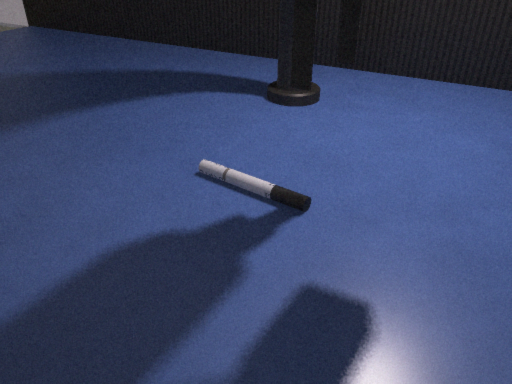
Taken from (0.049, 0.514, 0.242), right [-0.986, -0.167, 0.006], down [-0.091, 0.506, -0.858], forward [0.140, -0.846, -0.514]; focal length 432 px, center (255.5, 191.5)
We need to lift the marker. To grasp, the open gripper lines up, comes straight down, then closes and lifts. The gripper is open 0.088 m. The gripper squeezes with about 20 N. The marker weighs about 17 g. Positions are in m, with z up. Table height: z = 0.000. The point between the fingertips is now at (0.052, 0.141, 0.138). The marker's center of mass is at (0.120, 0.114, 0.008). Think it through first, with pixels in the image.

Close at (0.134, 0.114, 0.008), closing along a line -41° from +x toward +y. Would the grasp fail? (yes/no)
Open fingertips: (216, 168) and (265, 199)
Their height above the table: 0.008 m
Way in: a finger hits the marker at (211, 162).
Answer: yes
